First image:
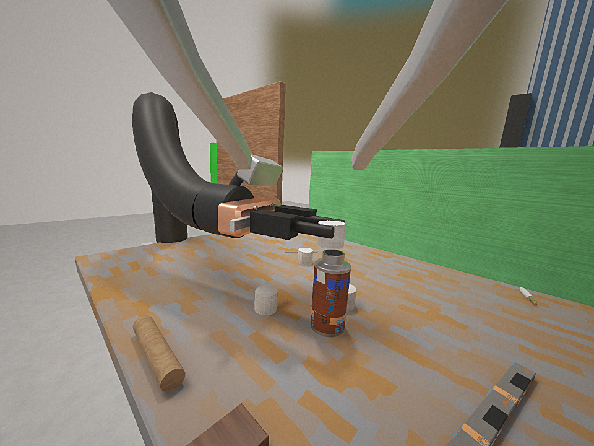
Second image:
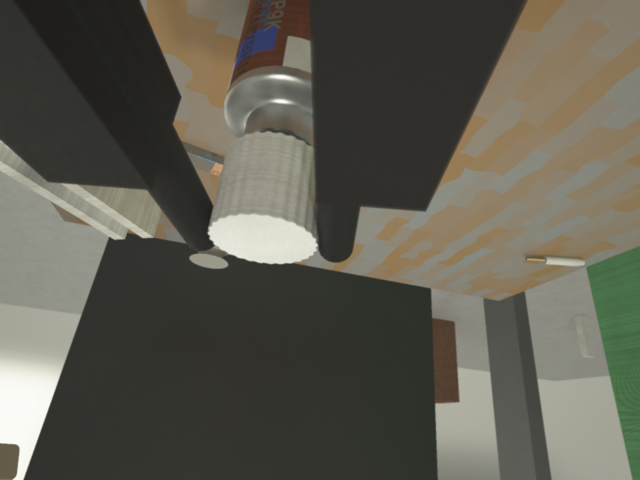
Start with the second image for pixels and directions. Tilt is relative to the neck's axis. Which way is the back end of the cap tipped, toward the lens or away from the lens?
Toward the lens
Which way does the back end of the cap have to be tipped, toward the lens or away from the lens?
Away from the lens
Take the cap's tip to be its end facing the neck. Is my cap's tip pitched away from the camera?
Yes.
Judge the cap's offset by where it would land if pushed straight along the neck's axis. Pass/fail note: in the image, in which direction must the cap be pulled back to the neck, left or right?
Right
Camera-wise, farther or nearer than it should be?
Nearer
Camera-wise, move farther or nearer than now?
Farther
